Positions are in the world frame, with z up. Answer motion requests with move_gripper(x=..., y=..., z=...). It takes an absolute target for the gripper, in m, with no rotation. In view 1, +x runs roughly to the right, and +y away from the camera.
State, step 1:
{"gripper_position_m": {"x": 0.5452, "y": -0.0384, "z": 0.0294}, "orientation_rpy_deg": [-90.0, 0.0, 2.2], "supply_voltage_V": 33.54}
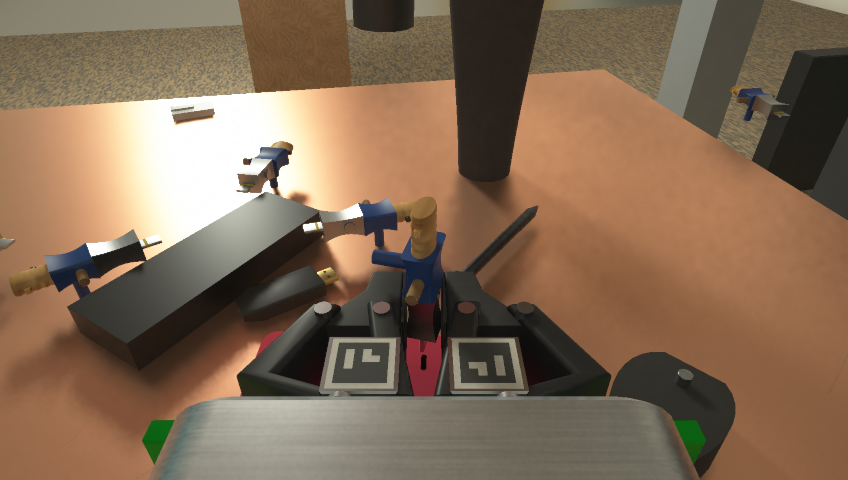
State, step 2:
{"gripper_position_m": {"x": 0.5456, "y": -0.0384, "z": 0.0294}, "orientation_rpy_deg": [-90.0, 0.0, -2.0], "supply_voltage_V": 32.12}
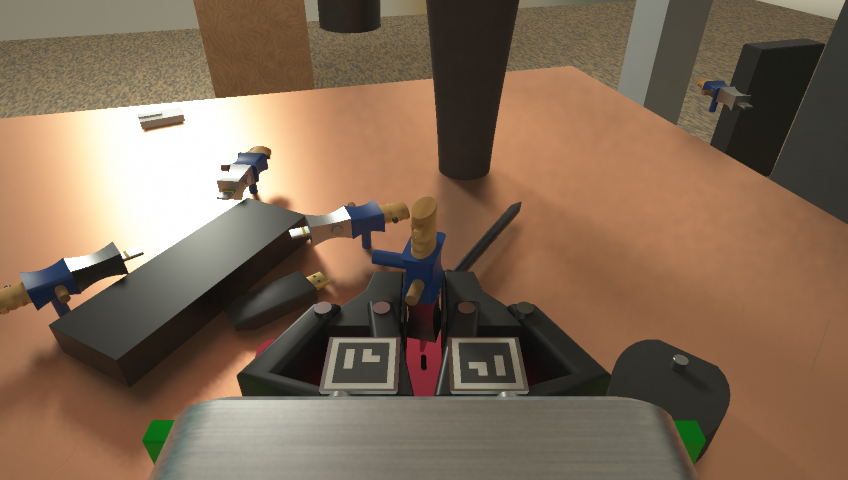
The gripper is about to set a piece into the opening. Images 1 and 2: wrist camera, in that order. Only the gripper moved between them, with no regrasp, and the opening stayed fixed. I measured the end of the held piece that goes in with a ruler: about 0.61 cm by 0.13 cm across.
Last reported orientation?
[-90.0, 0.0, -2.0]
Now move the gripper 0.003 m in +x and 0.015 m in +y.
move_gripper(x=0.5486, y=-0.0234, z=0.0294)
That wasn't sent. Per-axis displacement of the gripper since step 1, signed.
{"x": 0.0004, "y": 0.0000, "z": 0.0000}
